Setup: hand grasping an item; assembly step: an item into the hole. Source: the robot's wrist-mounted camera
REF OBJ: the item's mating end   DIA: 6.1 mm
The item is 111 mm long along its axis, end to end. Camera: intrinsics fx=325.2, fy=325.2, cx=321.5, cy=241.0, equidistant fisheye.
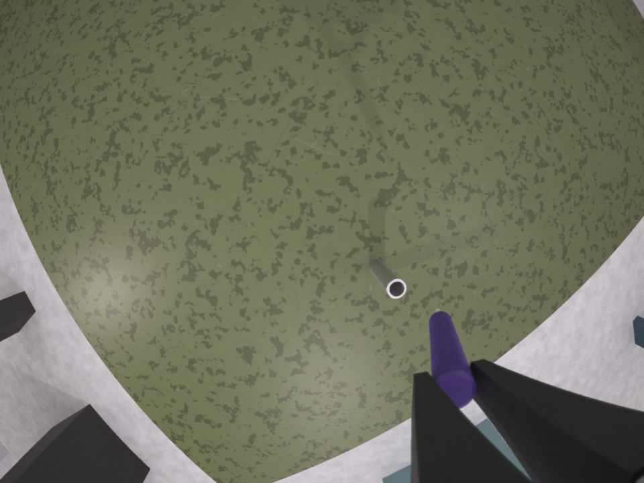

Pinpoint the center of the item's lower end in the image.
x=437, y=309
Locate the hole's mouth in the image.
x=396, y=289
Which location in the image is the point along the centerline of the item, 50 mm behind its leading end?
x=442, y=330
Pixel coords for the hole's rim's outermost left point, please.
x=389, y=289
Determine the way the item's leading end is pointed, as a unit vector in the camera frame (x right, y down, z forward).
[0.30, 0.03, 0.95]
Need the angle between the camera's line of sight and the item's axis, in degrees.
10°
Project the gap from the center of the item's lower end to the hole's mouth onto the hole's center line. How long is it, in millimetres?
42.8 mm
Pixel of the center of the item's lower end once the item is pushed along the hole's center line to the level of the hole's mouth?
x=414, y=288
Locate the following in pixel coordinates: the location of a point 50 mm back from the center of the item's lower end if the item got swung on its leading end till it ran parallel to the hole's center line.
x=477, y=347
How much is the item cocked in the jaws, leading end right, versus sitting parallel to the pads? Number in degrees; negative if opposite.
21
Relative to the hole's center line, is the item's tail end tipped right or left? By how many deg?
Left, 19°
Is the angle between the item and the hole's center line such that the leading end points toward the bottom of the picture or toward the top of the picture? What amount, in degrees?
Down, 9°
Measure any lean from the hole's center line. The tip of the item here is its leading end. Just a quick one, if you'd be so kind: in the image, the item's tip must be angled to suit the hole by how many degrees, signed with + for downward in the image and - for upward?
-9°
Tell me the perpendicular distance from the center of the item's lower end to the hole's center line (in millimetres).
12.9 mm
